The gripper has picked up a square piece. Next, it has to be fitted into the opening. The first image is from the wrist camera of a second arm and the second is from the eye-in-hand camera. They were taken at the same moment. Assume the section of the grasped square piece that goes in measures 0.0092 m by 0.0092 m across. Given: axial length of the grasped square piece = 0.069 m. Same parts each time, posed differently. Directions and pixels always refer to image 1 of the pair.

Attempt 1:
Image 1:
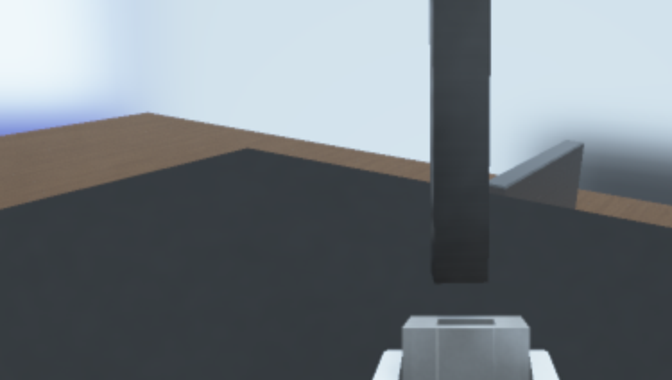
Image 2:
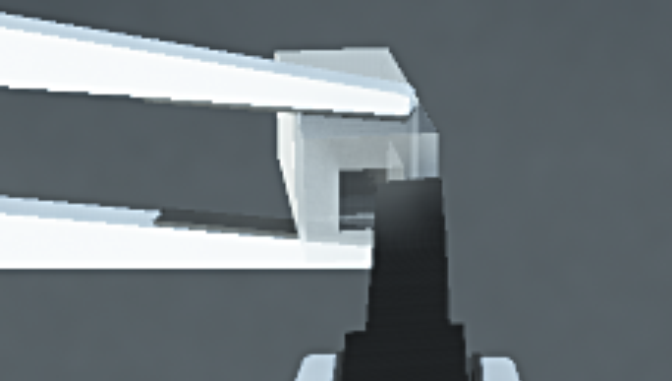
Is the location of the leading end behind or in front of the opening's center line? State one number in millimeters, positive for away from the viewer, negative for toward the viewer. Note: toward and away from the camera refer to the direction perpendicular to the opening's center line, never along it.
5
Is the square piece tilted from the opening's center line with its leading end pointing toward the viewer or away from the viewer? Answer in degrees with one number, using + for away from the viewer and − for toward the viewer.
11
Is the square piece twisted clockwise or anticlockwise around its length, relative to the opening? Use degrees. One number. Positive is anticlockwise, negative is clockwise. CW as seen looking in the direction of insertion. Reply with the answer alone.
6
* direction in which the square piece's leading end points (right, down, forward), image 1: [0.00, 0.98, 0.22]

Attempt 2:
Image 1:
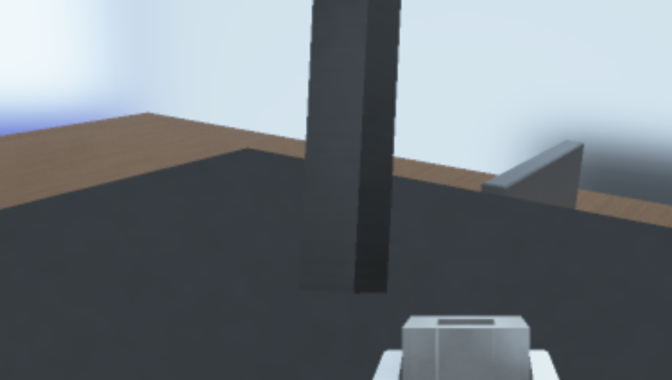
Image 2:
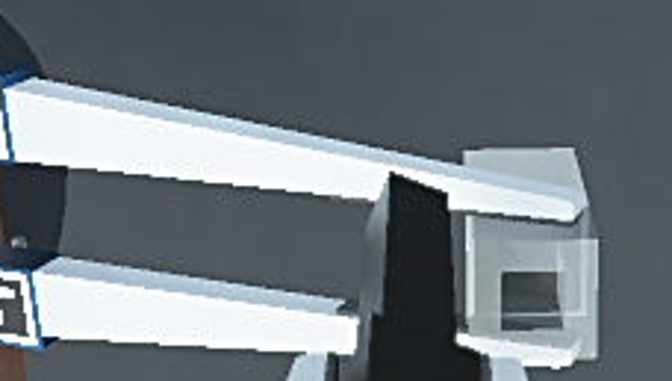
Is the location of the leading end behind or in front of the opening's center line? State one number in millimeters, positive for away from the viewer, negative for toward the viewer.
-17
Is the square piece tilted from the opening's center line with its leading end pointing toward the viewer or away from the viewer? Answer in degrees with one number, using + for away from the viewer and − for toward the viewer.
-1
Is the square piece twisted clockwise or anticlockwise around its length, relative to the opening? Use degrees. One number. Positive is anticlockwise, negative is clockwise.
-24
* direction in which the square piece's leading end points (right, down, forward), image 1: [-0.05, 1.00, 0.01]
